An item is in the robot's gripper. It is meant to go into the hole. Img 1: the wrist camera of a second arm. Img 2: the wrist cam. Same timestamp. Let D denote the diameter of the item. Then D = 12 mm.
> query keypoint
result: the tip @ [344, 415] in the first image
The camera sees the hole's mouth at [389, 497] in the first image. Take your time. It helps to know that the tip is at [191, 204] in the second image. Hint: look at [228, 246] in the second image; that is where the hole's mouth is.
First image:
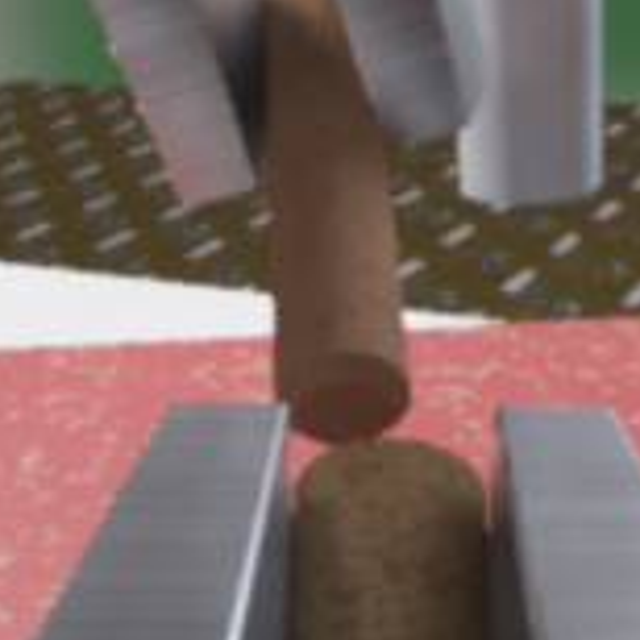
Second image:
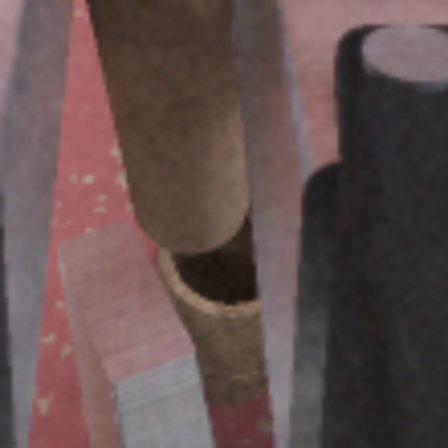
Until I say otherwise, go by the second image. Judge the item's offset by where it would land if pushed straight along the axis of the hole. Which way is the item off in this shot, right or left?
It's off to the left.
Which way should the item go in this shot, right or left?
It should go right.
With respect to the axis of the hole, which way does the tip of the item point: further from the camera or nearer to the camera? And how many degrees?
1 degree further
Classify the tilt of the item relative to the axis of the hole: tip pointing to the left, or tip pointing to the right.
Right
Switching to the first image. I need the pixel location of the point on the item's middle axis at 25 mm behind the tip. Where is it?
[331, 221]
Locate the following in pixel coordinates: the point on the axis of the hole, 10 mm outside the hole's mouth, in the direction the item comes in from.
[390, 402]
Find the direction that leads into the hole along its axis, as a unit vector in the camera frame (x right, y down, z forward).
[-0.01, 0.80, -0.60]
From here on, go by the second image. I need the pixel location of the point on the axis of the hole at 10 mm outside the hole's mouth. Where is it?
[233, 206]
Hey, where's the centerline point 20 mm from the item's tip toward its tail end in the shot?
[177, 111]
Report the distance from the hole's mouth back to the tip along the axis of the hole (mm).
9.9
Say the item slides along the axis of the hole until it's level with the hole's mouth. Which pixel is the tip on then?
[189, 244]
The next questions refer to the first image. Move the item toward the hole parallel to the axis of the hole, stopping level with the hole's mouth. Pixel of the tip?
[340, 509]
